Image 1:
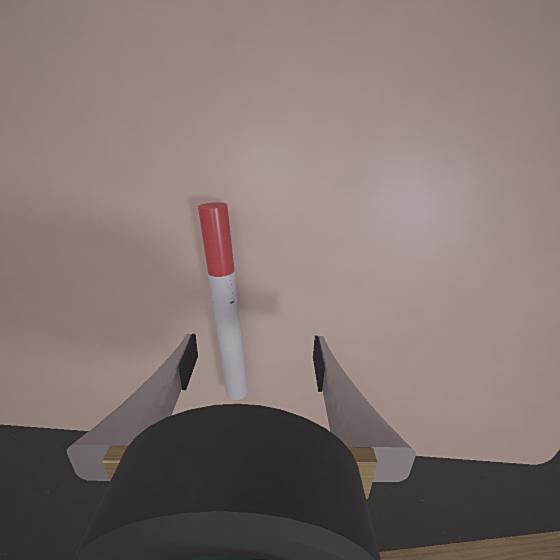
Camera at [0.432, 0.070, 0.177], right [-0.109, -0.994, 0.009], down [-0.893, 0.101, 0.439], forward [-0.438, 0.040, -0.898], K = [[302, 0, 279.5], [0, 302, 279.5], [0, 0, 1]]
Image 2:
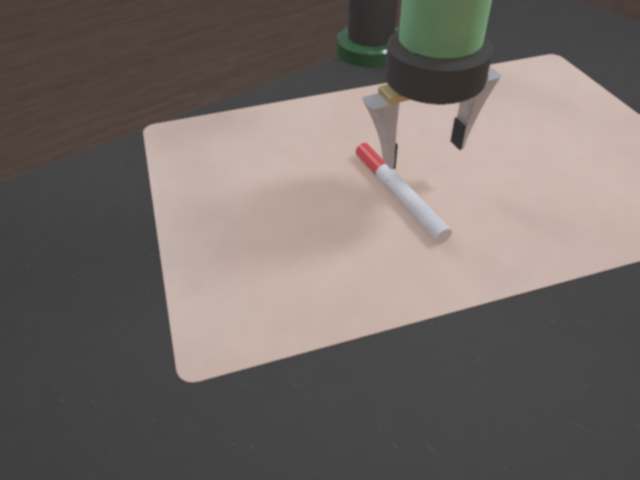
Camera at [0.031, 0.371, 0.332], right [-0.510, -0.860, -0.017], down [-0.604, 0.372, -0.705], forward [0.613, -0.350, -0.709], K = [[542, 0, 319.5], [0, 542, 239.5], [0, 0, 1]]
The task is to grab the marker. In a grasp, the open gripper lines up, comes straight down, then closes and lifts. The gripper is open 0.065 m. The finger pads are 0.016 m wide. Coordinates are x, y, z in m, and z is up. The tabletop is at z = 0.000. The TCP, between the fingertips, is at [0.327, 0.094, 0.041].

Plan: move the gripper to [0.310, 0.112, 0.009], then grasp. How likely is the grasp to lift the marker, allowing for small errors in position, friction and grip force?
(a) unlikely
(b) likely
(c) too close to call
c
